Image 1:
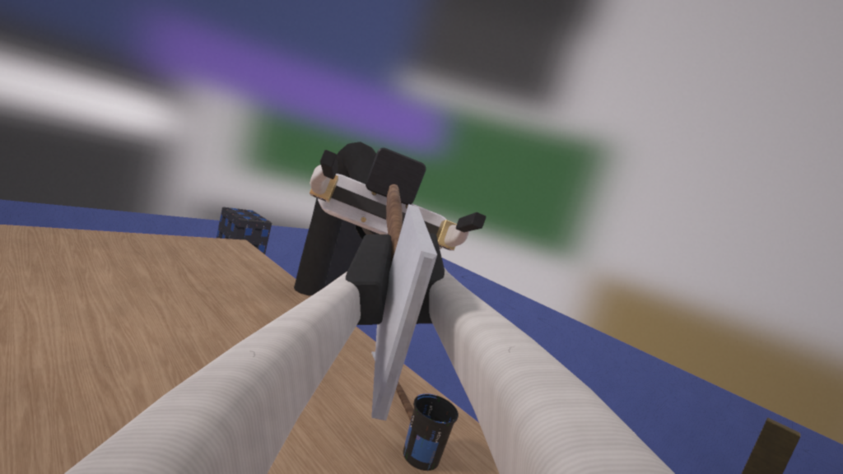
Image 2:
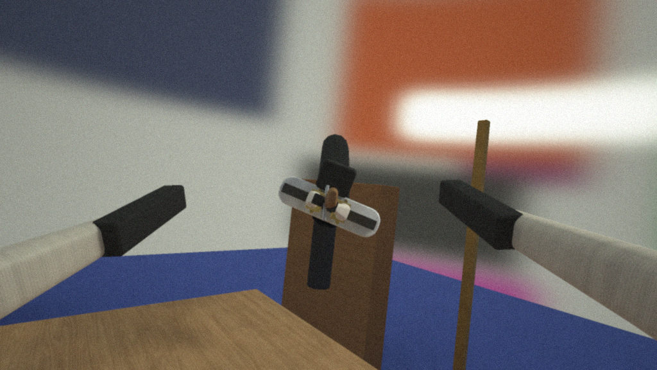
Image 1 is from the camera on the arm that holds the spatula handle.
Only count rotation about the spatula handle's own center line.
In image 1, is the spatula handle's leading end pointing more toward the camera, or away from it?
away

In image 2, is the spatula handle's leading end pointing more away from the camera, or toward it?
toward

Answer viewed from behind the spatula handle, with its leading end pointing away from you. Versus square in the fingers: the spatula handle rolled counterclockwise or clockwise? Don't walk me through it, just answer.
clockwise

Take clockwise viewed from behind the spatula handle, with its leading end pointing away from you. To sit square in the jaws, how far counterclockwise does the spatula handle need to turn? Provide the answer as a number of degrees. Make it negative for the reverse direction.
17

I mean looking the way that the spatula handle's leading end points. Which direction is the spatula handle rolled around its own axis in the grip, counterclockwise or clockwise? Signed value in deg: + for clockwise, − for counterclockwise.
17

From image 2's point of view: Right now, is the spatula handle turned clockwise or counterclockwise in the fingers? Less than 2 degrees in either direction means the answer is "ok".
counterclockwise
